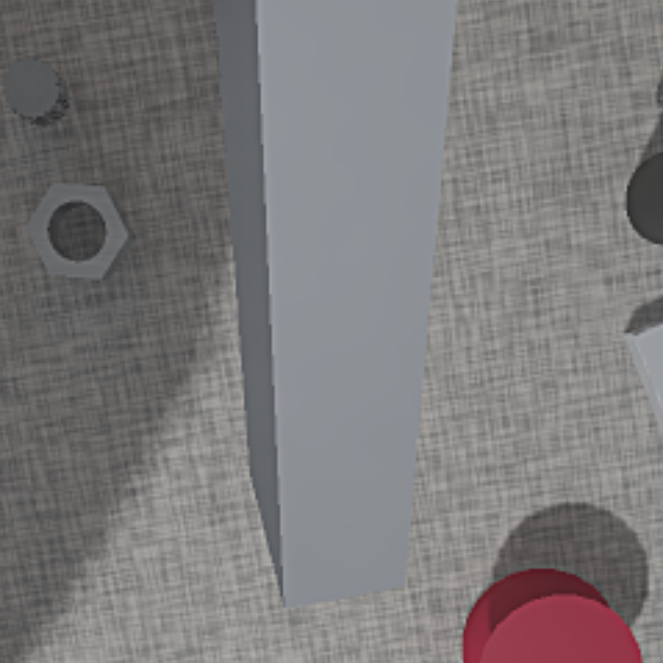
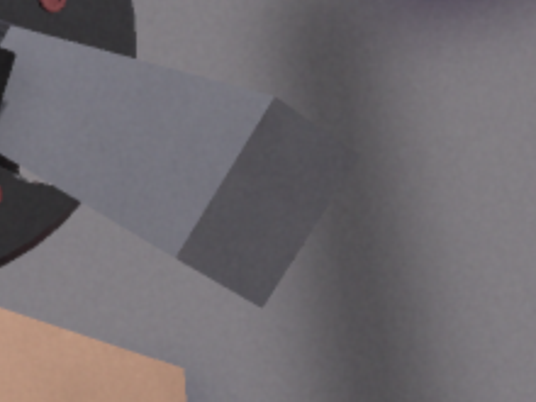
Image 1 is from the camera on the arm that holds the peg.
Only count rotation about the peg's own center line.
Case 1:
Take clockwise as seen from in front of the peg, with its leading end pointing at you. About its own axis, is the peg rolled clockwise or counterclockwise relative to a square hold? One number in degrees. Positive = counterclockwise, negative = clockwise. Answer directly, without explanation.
-13
